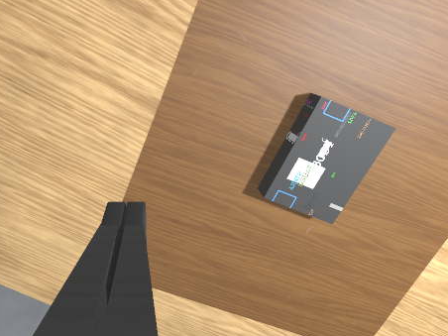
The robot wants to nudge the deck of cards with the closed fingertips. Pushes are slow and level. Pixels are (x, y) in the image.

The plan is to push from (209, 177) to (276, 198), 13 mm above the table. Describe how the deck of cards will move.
It slides, and turns counterclockwise by about 15° (seen from above).
